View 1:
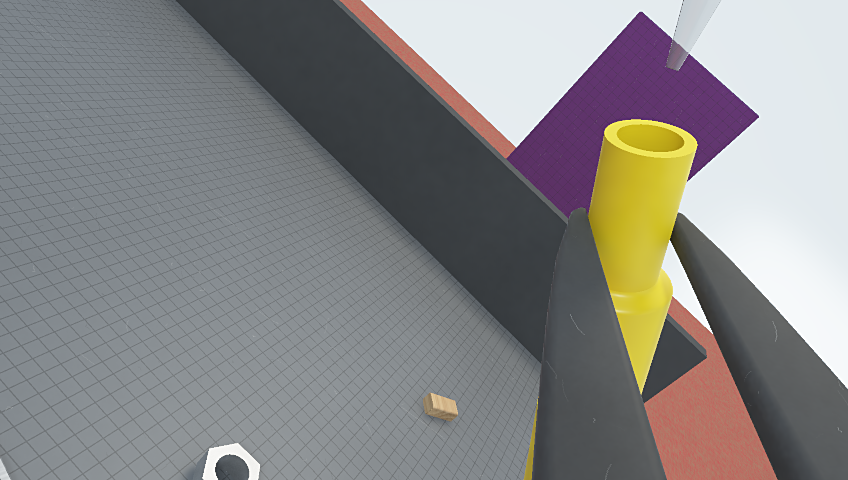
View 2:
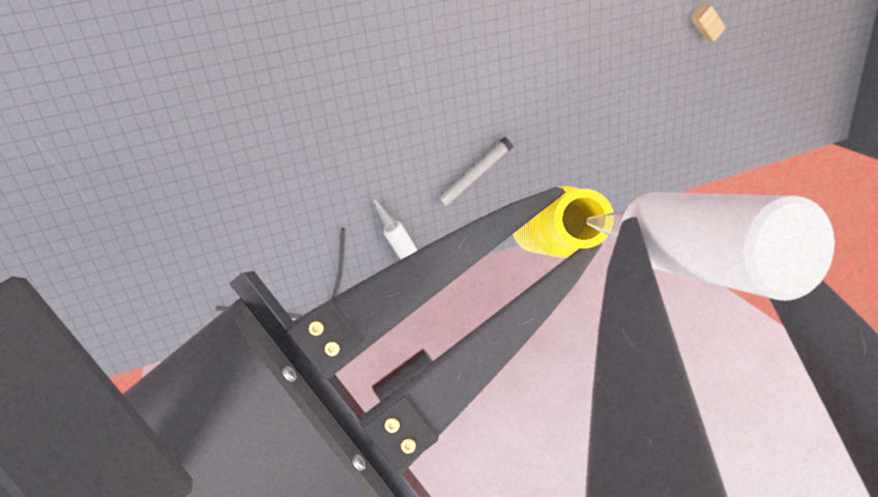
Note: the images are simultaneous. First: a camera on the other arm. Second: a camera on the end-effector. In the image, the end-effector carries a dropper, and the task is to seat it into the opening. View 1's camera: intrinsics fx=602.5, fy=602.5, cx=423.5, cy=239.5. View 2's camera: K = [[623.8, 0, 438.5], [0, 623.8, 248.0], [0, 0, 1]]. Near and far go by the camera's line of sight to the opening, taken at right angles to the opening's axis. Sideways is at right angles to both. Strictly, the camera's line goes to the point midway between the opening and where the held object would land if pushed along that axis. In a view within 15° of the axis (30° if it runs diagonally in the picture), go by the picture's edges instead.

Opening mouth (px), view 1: (650, 137)
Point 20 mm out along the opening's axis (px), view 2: (598, 215)
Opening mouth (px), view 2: (583, 218)
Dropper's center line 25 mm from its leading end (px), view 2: (642, 228)
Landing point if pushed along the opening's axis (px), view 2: (581, 222)
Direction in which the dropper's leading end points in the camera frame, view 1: [-0.25, 0.87, 0.43]
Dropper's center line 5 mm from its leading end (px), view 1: (684, 38)
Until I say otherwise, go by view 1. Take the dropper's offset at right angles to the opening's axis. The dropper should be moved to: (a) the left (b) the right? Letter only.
a
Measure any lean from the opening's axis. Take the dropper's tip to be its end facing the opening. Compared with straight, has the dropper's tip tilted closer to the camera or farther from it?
Closer to the camera.
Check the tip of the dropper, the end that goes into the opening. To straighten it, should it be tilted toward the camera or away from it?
Away from it
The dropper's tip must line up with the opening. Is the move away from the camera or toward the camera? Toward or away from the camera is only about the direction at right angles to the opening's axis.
Away
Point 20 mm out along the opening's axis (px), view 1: (677, 24)
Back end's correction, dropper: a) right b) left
b
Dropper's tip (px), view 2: (590, 221)
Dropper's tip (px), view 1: (672, 68)
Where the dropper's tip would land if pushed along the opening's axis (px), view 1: (654, 140)
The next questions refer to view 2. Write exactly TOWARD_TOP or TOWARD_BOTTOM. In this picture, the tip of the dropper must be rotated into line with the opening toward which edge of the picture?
TOWARD_BOTTOM
